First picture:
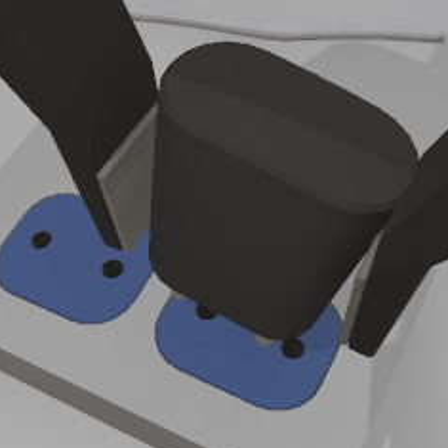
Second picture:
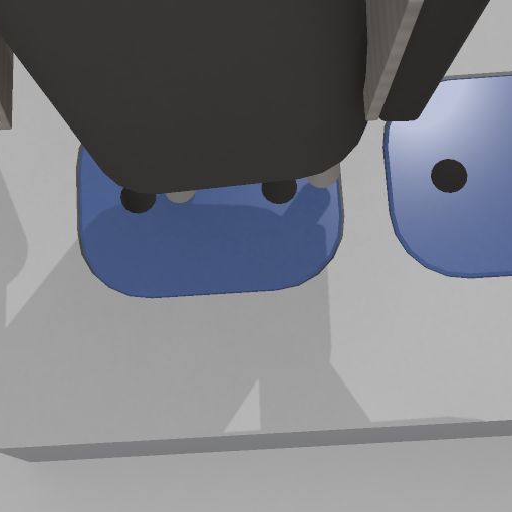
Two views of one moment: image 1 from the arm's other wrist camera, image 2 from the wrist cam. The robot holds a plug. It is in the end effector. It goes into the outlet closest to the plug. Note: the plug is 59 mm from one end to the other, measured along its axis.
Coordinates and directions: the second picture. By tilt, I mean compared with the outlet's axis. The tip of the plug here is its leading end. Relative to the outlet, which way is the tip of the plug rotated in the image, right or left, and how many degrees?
Right, 8 degrees

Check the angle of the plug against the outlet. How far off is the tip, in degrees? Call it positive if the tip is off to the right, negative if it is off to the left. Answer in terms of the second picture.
+8°

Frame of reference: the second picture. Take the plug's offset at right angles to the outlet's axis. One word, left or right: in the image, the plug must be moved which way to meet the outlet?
left

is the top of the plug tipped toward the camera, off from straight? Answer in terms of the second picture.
no
